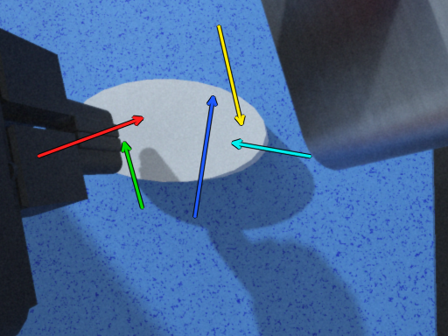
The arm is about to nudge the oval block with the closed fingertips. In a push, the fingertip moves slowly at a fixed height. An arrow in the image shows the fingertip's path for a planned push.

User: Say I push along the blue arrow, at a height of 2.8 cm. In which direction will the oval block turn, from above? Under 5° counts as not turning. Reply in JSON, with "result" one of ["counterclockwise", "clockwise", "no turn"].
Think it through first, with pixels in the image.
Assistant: The push goes from (194, 216) to (213, 97).
In the image, it goes mostly up.
The center of mass is at (177, 133). Projected to the push's height, it's at (170, 130).
The push's line passes right of the center of mass.
Pushing up, right of the center of mass, turns it counterclockwise.
Answer: {"result": "counterclockwise"}
